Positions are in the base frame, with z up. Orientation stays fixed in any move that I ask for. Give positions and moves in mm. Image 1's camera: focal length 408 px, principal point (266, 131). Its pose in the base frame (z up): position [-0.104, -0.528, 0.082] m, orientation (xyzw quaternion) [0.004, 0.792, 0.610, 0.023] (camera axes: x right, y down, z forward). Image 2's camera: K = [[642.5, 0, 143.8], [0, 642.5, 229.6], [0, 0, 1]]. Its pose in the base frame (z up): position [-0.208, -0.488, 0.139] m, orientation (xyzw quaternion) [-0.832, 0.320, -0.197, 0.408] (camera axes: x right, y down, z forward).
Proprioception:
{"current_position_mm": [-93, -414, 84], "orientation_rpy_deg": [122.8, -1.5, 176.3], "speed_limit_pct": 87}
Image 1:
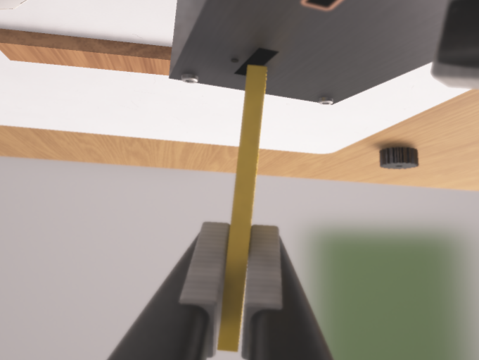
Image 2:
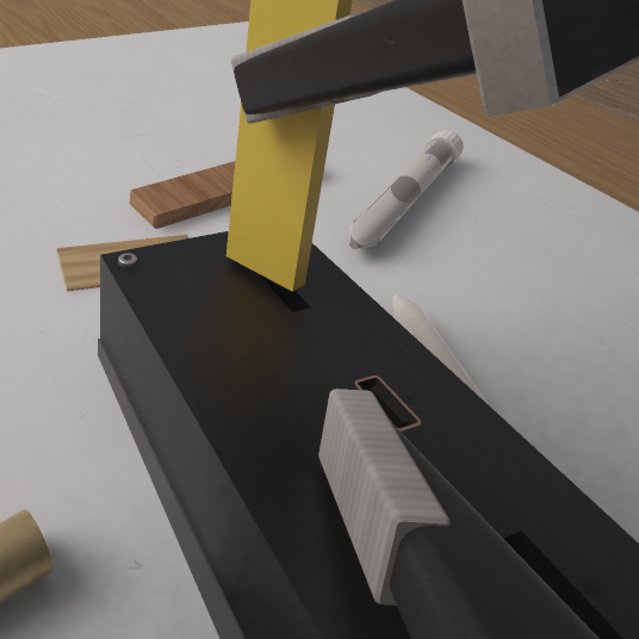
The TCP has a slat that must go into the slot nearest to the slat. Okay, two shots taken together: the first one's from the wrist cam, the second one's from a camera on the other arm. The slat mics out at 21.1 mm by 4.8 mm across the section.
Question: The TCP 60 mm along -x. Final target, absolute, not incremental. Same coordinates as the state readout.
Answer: [-153, -414, 84]
